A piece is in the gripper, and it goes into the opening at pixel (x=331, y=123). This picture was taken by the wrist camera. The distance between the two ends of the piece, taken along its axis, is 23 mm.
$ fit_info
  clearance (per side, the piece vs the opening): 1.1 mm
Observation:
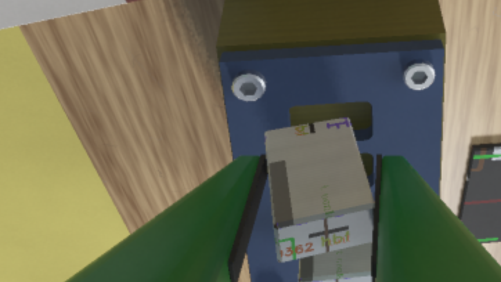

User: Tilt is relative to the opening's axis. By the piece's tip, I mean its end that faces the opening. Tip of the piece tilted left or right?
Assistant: Left

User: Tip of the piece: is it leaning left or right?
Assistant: Left.

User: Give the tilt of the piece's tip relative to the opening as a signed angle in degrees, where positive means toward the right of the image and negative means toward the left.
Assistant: -9°

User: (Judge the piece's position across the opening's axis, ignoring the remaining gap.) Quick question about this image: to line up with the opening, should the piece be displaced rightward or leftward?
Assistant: It should be displaced rightward.

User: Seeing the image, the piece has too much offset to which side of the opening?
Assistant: The left

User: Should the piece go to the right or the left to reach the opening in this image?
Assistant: The right

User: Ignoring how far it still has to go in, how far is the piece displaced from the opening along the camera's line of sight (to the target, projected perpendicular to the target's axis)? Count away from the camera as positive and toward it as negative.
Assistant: -7.4 mm

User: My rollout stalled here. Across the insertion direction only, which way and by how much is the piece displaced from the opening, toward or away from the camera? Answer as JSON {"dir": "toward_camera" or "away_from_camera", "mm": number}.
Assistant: {"dir": "toward_camera", "mm": 7.4}
